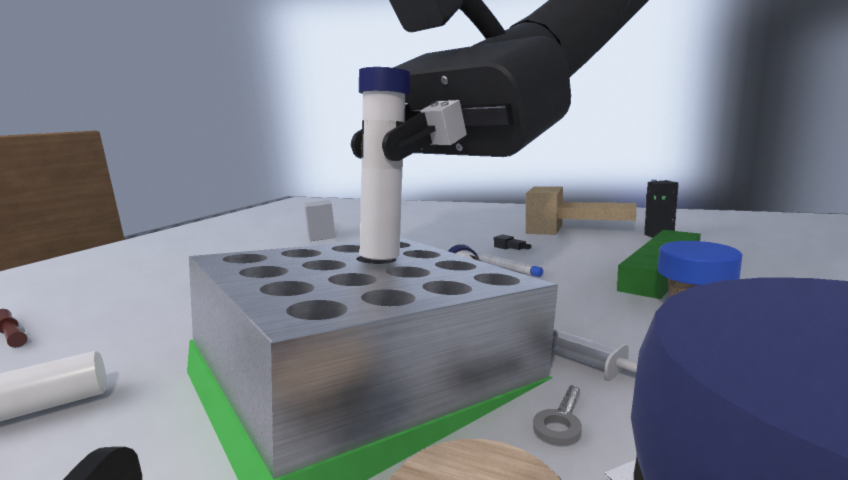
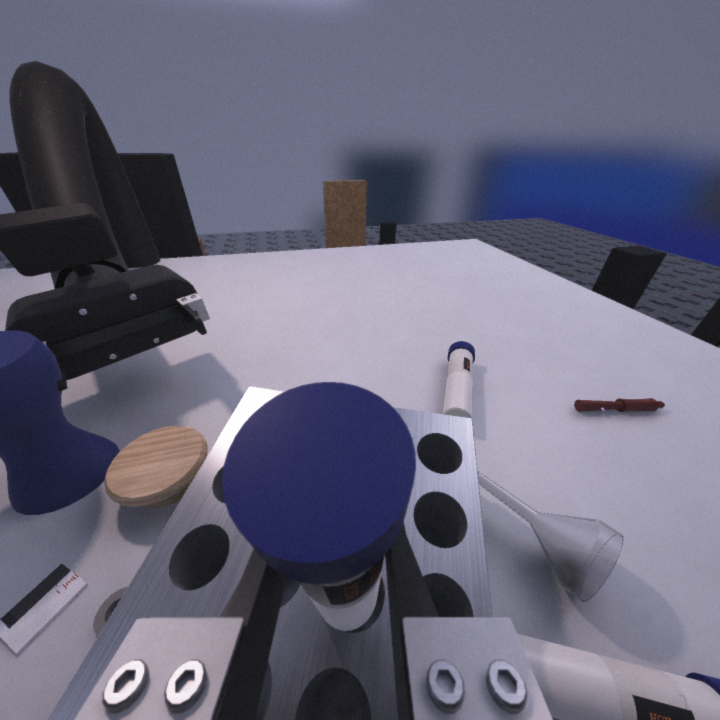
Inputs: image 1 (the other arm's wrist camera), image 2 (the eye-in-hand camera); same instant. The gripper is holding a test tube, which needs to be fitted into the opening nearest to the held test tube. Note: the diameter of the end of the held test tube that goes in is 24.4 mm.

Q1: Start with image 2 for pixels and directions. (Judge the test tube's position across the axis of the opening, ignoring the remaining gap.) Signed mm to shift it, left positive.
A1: -2.8 mm

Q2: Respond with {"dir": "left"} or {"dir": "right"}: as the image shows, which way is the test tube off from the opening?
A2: {"dir": "left"}
